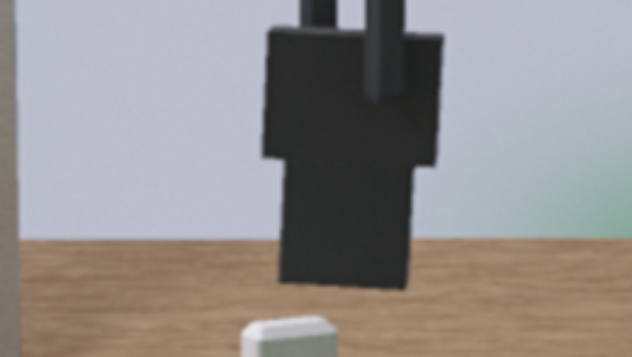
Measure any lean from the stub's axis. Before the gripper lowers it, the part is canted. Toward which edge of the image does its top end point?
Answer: Right
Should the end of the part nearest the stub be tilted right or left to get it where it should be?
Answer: right
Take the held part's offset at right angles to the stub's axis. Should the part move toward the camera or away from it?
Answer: toward
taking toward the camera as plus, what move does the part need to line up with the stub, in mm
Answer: +32.4 mm
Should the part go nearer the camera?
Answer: Yes
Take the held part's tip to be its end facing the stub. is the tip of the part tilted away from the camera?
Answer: no
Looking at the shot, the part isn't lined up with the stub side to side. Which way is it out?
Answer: Right
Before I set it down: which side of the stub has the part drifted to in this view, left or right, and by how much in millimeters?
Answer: Right, 9.8 millimeters
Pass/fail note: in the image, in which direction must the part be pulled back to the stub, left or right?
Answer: Left
